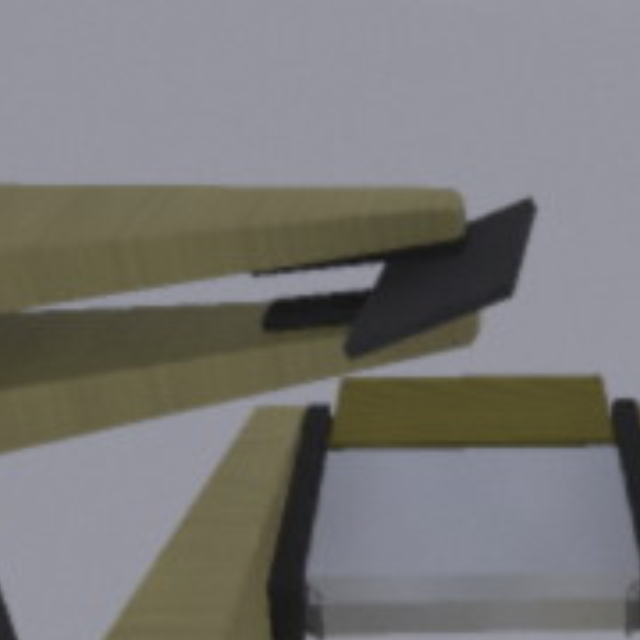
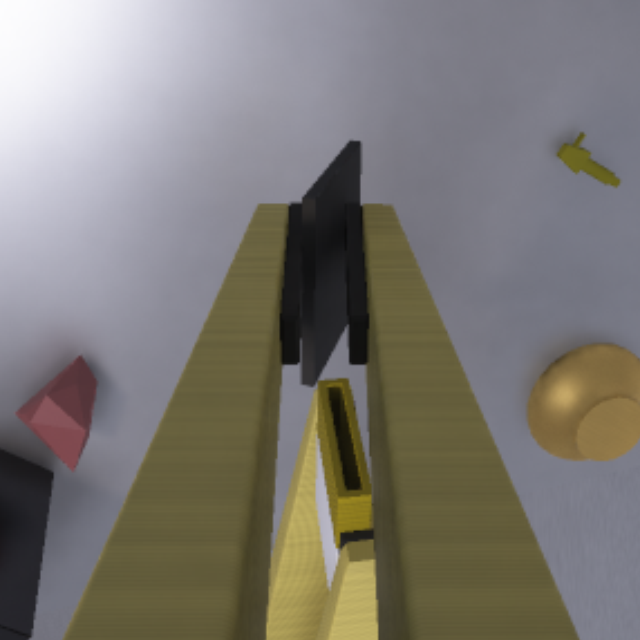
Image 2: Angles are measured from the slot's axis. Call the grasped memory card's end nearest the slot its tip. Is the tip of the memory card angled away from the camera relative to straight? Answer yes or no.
no
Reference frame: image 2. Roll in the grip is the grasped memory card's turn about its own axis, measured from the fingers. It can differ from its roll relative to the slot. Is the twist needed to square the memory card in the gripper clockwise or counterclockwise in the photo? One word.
counterclockwise
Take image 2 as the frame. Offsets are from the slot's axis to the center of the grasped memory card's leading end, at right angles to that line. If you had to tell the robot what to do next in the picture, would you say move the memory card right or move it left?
I'd say move it right.
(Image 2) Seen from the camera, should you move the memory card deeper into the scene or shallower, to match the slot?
Deeper
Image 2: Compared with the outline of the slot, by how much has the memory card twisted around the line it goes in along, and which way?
Clockwise, 26°.
